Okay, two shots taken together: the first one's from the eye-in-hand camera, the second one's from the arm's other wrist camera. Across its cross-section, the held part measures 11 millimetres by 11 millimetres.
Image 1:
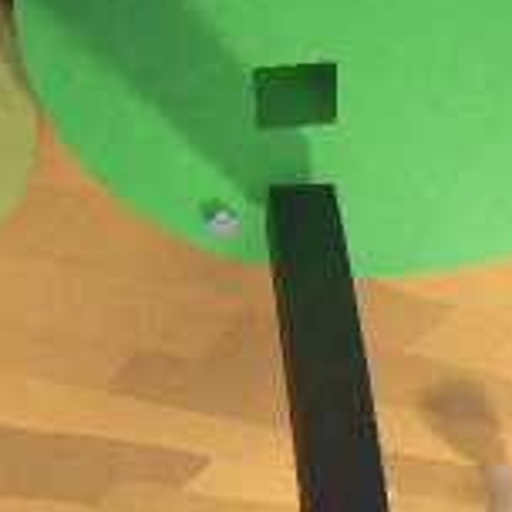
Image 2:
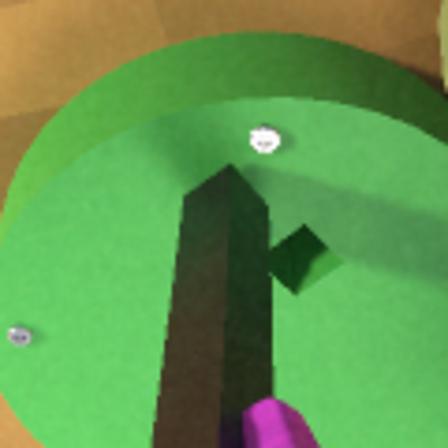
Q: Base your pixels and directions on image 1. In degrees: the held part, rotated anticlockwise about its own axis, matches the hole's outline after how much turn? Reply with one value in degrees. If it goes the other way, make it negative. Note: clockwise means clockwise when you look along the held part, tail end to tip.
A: +4
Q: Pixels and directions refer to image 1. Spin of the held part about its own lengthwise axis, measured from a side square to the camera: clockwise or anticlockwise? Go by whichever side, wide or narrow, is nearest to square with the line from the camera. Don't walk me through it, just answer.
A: clockwise
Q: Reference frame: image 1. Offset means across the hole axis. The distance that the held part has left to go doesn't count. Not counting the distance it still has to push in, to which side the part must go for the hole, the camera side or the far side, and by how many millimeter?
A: To the camera side, 21 mm.
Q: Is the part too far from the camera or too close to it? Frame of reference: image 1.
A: Too far from the camera, by 21 mm.
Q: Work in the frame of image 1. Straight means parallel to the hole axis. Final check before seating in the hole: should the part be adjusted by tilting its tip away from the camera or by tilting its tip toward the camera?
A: It should be adjusted by tilting its tip 7° away from the camera.
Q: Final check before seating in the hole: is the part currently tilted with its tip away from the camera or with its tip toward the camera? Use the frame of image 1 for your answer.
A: It is tilted with its tip 7° toward the camera.
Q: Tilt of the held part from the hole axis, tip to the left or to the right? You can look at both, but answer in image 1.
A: right
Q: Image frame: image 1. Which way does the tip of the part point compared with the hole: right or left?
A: Right
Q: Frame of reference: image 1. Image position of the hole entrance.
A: (295, 96)
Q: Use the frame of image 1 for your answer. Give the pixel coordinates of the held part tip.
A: (298, 202)
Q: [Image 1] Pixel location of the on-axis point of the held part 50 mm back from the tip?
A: (338, 475)
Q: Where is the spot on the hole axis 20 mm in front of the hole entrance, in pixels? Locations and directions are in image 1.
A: (318, 180)
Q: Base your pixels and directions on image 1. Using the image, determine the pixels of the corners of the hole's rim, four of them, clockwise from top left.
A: (252, 68), (336, 61), (335, 123), (257, 130)
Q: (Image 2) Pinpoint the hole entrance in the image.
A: (300, 261)
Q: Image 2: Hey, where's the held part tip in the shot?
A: (226, 199)
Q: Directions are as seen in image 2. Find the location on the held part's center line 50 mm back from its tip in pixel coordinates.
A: (217, 371)
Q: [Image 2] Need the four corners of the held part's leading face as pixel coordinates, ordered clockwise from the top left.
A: (187, 195), (230, 165), (264, 204), (222, 232)
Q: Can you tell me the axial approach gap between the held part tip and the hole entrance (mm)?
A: 2 mm
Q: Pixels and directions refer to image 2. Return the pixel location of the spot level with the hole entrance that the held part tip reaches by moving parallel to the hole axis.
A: (225, 192)
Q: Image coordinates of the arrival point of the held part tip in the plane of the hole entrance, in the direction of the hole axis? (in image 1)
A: (296, 194)
